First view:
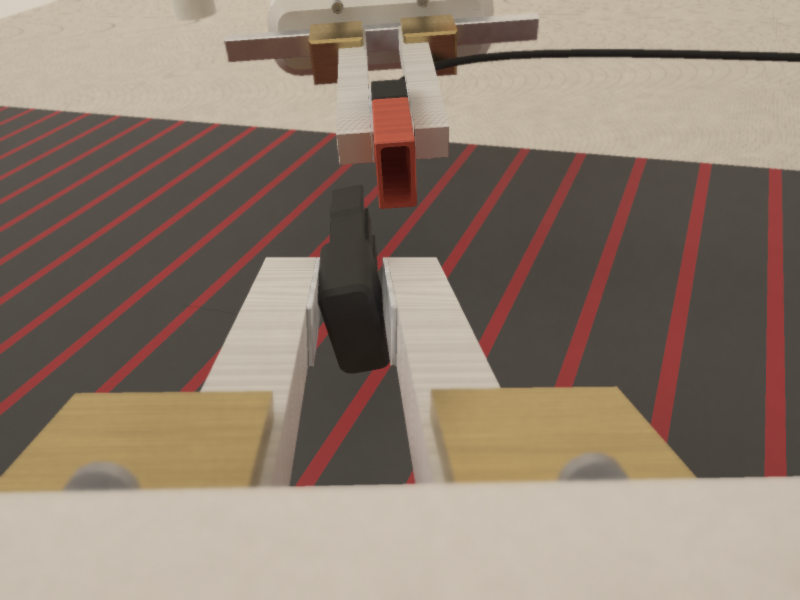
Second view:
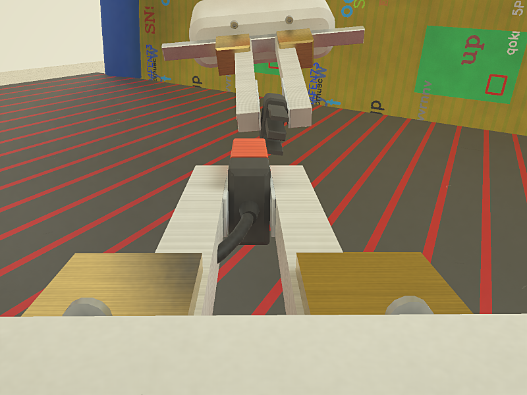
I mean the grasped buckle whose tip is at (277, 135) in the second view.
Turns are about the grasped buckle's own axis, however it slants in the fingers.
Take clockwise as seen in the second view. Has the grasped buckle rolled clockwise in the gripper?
Yes
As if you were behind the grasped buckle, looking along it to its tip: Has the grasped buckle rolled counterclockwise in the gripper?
Yes
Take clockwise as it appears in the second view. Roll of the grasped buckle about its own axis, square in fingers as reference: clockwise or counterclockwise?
Clockwise
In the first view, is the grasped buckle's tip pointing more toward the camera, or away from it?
Away
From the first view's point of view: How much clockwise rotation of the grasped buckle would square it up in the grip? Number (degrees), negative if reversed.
13
